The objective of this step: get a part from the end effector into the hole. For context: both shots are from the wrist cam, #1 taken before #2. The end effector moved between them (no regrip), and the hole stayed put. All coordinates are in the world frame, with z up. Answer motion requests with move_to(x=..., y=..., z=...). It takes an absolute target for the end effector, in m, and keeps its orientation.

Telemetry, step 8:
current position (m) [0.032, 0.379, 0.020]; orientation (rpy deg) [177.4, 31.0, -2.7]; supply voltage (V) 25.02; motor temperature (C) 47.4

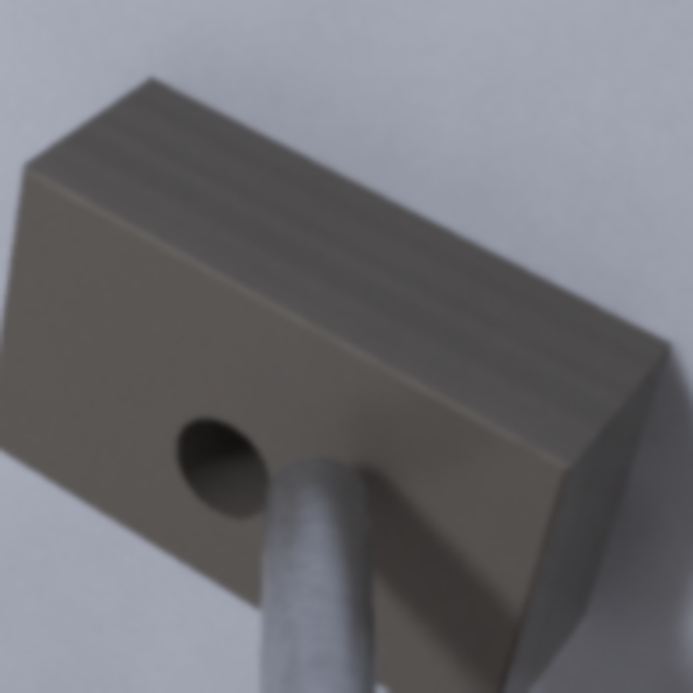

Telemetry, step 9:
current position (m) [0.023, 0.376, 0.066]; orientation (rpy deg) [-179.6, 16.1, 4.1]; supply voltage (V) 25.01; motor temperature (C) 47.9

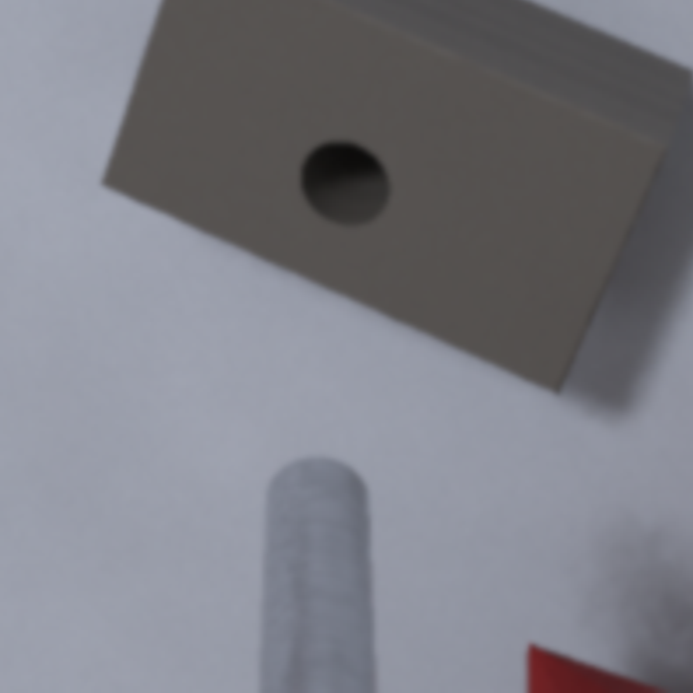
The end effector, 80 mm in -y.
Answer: move_to(x=0.023, y=0.296, z=0.066)
